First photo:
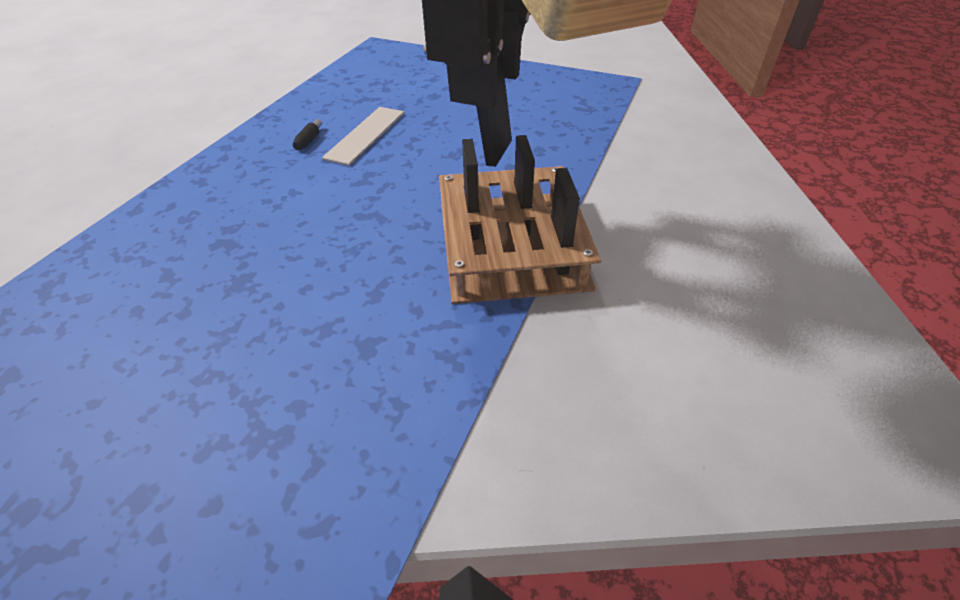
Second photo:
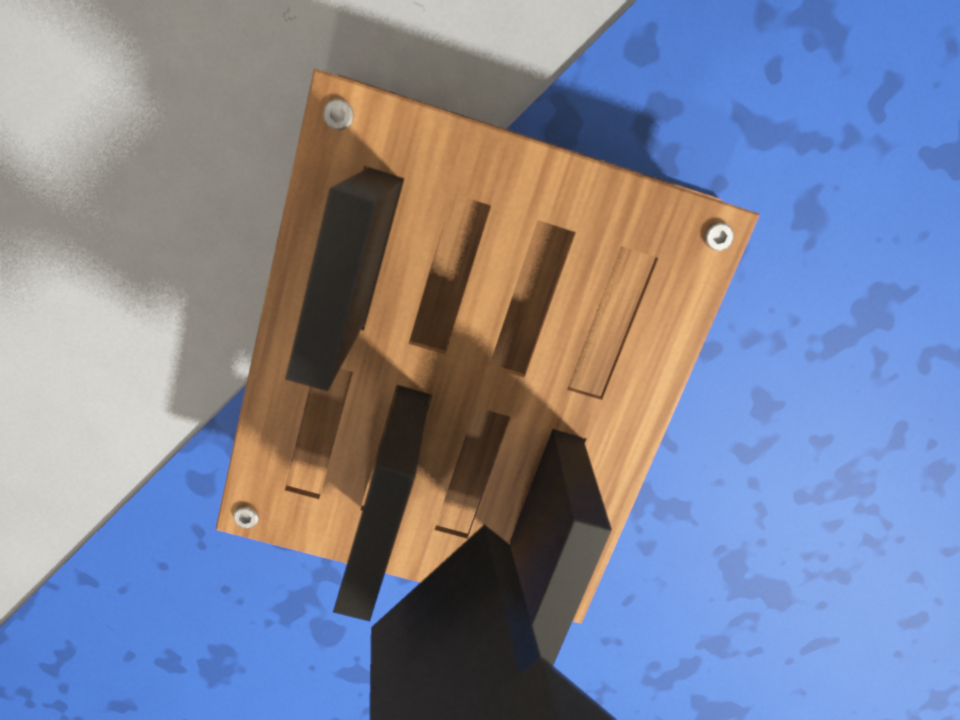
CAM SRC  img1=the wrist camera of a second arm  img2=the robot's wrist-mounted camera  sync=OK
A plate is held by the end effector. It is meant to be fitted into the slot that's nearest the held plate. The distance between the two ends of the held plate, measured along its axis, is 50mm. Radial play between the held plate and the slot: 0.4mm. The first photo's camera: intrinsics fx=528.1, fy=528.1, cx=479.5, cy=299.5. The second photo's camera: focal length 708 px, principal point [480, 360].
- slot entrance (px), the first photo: [497, 196]
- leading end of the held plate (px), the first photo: [499, 153]
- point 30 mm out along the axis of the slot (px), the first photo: [497, 149]
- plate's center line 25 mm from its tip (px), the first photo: [493, 111]
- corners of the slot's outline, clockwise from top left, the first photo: [488, 183], [499, 182], [506, 210], [494, 211]
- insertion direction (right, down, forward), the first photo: [0.02, 0.69, 0.72]
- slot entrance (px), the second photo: [471, 475]
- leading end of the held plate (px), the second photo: [439, 585]
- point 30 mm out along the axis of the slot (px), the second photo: [469, 572]
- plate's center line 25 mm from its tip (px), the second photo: [454, 709]
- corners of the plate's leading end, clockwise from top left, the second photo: [370, 626], [484, 523], [509, 543], [397, 643]
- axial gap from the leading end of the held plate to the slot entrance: 22 mm
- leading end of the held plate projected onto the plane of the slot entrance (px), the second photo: [445, 512]
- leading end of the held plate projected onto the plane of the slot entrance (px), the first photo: [498, 186]
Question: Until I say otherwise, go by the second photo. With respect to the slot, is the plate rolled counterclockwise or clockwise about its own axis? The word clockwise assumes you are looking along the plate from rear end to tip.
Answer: clockwise
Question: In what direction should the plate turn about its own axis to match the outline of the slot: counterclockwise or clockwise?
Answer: counterclockwise
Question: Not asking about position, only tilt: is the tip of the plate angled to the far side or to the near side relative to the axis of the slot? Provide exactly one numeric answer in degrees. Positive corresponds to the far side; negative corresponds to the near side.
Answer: -2
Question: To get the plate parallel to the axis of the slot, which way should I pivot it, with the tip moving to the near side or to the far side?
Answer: far side
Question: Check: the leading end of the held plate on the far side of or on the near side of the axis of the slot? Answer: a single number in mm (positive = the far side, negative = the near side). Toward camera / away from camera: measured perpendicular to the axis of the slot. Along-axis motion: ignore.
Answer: 9
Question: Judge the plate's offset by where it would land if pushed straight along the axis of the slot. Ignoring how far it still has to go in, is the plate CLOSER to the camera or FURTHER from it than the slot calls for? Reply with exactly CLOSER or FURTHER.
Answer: FURTHER
